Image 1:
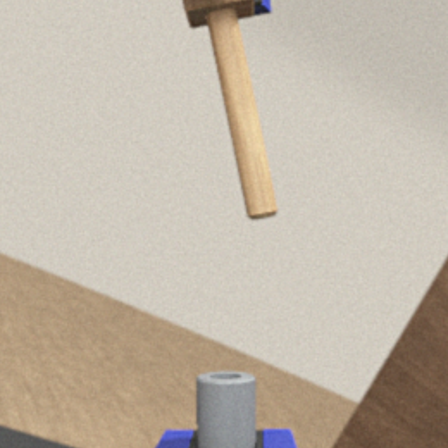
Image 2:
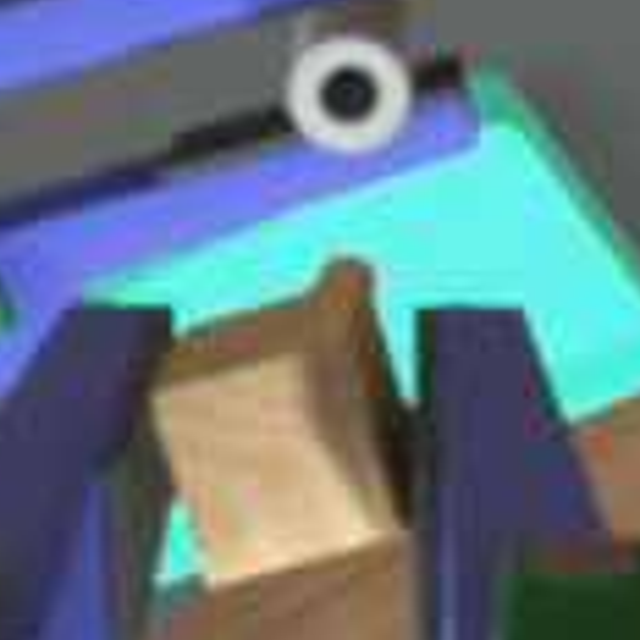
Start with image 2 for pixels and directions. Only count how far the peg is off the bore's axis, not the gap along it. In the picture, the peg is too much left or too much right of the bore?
Too much right
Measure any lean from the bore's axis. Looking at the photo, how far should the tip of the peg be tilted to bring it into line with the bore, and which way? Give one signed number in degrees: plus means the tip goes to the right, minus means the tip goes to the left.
-3°
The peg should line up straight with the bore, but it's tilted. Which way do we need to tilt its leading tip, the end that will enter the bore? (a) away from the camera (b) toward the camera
b
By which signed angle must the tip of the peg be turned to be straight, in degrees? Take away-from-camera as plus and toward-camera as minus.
-11°
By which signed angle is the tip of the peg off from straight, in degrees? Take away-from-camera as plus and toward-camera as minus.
+11°
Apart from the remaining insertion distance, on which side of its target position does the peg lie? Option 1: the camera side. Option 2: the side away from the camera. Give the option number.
2
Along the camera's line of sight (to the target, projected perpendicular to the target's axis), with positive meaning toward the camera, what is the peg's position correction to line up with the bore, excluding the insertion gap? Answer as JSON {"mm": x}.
{"mm": 7}
